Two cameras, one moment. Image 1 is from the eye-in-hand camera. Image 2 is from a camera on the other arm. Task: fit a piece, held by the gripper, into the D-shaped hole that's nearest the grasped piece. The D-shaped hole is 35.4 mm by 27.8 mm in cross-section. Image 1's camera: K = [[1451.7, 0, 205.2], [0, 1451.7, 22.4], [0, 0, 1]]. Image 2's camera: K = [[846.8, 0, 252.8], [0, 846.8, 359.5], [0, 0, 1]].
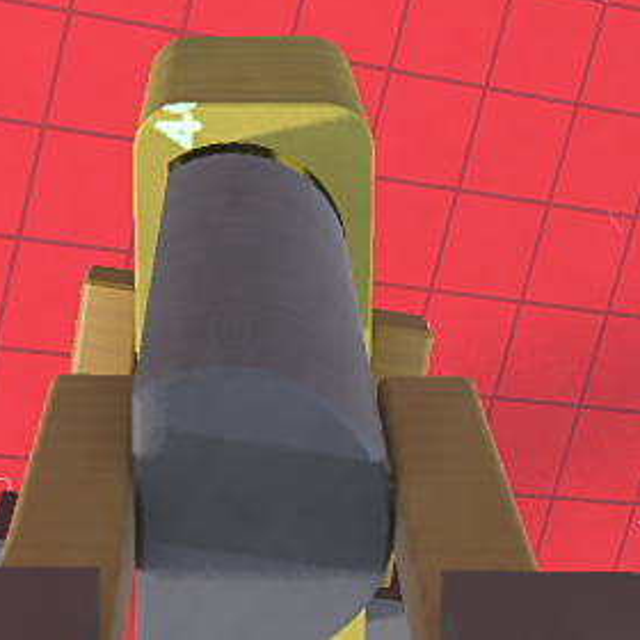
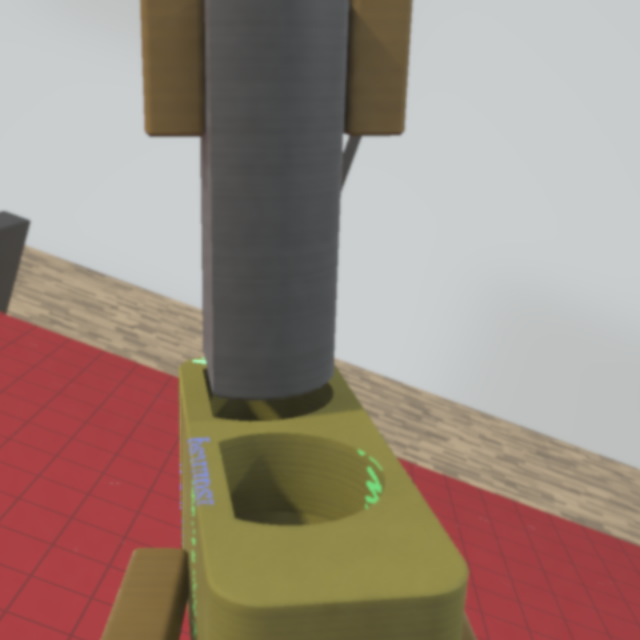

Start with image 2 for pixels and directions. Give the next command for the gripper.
It's lined up and straight, so slide it straight in.
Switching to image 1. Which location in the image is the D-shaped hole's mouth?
[233, 249]
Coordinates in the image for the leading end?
[233, 259]
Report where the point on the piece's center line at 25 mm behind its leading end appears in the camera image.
[232, 326]
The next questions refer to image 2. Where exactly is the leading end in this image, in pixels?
[253, 372]
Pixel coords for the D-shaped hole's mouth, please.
[253, 389]
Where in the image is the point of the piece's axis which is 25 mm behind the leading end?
[254, 259]
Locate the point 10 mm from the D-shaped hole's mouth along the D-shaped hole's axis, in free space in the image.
[253, 346]
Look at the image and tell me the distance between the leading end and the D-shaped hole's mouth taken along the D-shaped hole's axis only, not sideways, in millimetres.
4.1
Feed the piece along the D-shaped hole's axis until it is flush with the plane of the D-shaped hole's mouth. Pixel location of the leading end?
[253, 389]
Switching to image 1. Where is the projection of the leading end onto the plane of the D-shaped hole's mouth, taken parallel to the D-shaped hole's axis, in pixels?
[233, 250]
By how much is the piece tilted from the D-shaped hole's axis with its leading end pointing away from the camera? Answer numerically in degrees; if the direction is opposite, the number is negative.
0
